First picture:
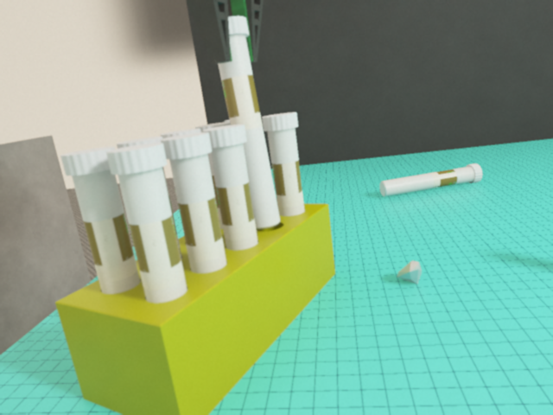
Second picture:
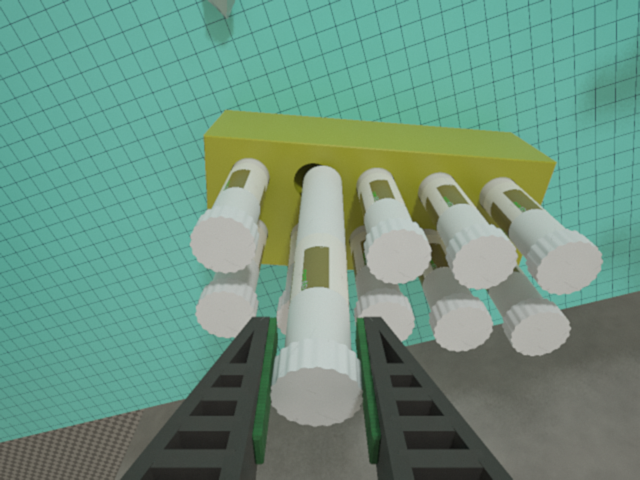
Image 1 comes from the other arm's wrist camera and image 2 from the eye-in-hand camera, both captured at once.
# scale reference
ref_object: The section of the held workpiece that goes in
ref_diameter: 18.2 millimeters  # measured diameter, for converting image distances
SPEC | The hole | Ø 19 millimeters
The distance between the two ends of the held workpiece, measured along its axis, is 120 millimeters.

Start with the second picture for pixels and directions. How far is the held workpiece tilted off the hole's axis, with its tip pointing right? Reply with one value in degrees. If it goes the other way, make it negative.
1

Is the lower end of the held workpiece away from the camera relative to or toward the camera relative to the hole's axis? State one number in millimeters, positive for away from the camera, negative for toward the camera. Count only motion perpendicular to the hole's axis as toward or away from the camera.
-1

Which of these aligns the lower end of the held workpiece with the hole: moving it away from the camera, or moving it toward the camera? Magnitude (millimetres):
away, 1 mm

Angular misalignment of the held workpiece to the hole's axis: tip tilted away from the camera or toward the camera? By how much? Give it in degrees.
toward, 4°

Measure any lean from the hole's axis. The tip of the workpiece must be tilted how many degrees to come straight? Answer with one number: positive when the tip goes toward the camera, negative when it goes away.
-4°
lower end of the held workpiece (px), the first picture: (266, 224)
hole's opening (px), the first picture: (269, 226)
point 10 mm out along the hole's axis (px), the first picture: (266, 211)
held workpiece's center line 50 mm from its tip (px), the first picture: (250, 145)
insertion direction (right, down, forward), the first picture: [0.13, 0.96, 0.26]
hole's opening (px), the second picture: (313, 181)
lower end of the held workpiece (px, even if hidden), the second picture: (322, 182)
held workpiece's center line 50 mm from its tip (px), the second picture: (320, 239)
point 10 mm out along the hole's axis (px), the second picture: (312, 189)
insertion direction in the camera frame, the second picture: [0.00, -0.48, 0.88]
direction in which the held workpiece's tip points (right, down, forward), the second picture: [0.02, -0.54, 0.84]
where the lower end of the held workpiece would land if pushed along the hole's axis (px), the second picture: (322, 180)
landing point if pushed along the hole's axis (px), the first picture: (266, 228)

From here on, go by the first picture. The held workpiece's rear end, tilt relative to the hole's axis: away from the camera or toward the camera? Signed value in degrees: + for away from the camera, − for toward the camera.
3

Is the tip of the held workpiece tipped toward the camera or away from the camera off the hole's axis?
toward
